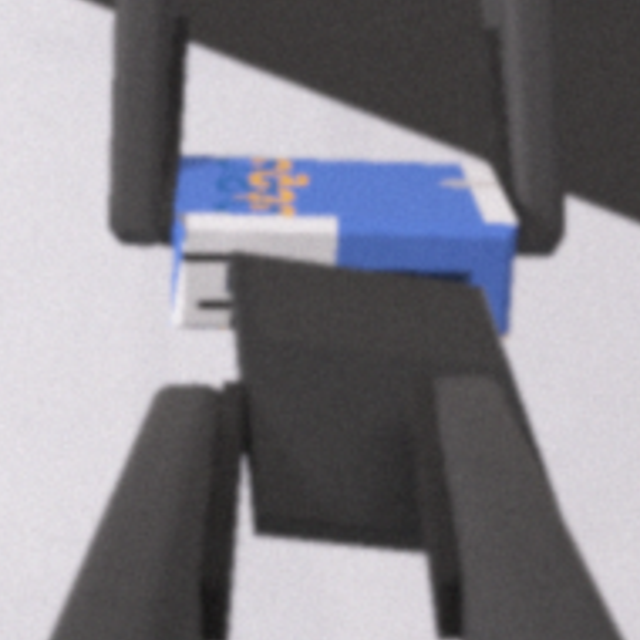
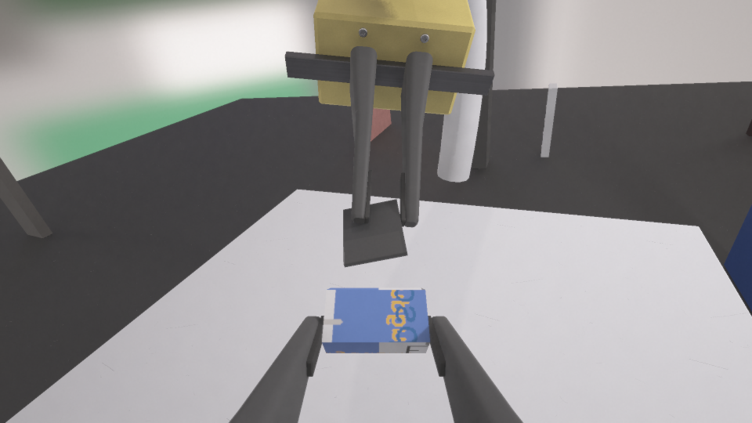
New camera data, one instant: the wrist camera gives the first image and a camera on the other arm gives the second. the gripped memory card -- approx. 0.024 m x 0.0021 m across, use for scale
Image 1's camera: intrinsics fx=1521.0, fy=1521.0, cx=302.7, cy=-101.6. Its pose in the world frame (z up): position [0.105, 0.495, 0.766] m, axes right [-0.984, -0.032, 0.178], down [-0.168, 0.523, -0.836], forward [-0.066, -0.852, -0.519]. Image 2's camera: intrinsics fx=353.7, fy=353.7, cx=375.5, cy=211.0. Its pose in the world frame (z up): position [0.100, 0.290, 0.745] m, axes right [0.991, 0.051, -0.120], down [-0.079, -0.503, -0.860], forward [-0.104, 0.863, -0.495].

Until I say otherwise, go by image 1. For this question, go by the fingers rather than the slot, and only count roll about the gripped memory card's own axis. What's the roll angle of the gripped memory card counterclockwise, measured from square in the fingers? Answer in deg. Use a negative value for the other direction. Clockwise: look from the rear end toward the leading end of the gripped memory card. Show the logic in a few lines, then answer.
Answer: Across its leading end, its midline runs from (229, 257) to (479, 294)
Square in the fingers, that would run from (226, 287) to (485, 265)
So it's rolled about 16° clockwise
Answer: -16
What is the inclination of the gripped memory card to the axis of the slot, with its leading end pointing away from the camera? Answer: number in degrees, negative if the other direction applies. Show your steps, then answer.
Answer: If it were straight, the gripped memory card would be seen about 23° from end-on
It's seen about 37° from end-on
Its rear end leans 37 - 23 = 14° farther from the camera, so its leading end points closer to the camera
Answer: -14
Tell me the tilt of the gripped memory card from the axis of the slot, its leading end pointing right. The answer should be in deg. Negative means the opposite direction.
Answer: -1
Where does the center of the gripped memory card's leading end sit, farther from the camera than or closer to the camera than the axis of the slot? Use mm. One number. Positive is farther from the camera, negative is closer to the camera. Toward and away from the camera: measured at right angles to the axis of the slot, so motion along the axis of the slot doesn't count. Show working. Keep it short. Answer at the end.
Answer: Image 1: leading end at (356, 276), slot at (348, 281)
Image 2: leading end at (375, 260), slot at (374, 293)
Let g be the gap along the axis, d the offset away from image 1's camera, and s the offset to the right in image 1
s ≈ 0.8 mm
In image 1 it looks -0.3 mm out along the axis: 0.4 g + 0.92 d - 0.01 s = -0.3
In image 2 it looks 12.2 mm out along the axis: 0.91 g - 0.4 d + 0.09 s = 12.2
Solving: g = 11.1 mm, d = -5.1 mm
Answer: -5.1
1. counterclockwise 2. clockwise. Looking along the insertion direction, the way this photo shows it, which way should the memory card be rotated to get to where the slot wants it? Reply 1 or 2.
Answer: 1
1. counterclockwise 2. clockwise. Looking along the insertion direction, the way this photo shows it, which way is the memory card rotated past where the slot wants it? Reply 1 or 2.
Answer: 2
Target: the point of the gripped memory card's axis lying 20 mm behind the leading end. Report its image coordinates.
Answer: (390, 429)
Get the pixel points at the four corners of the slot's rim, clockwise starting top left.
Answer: (225, 264), (472, 271), (470, 297), (224, 290)
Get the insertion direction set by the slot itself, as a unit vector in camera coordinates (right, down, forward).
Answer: [-0.04, -0.16, 0.99]
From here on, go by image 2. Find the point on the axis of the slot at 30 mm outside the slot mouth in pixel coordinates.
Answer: (374, 225)
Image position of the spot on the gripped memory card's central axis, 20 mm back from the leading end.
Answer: (371, 224)
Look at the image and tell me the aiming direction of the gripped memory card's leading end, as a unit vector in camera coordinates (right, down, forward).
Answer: [0.08, 0.64, -0.77]
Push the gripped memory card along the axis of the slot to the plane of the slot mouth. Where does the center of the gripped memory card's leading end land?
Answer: (375, 287)
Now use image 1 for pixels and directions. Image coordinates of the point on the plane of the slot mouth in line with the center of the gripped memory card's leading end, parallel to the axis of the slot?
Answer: (348, 231)
